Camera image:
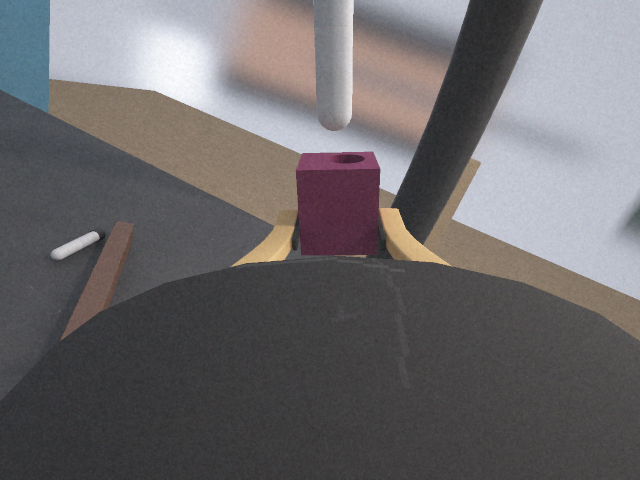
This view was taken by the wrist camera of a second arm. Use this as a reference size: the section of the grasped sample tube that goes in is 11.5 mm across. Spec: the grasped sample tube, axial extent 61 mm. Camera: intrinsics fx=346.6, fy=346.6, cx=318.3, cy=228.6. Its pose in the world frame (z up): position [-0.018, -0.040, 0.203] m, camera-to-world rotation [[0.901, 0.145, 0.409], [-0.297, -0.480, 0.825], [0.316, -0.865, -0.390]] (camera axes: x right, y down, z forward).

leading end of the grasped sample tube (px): (334, 130)
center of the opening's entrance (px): (346, 158)
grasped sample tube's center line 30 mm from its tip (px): (333, 26)
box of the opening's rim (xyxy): [328, 154, 364, 163]
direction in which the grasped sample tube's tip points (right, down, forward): [0.03, 0.90, 0.43]
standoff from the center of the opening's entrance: 10 mm
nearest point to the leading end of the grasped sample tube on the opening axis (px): (346, 128)
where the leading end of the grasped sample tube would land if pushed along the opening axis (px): (335, 161)
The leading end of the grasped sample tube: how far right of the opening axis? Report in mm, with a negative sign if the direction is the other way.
-4
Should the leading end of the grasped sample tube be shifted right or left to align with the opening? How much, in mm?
right, 4 mm
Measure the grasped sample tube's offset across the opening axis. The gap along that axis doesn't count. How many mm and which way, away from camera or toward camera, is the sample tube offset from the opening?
3 mm toward the camera.
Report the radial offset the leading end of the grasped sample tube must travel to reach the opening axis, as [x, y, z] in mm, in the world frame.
[4.7, 1.8, 1.5]
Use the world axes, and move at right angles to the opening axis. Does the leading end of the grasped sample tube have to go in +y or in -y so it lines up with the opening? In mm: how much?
+y, 2 mm
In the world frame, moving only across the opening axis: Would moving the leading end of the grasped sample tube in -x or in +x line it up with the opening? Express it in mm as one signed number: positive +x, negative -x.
5
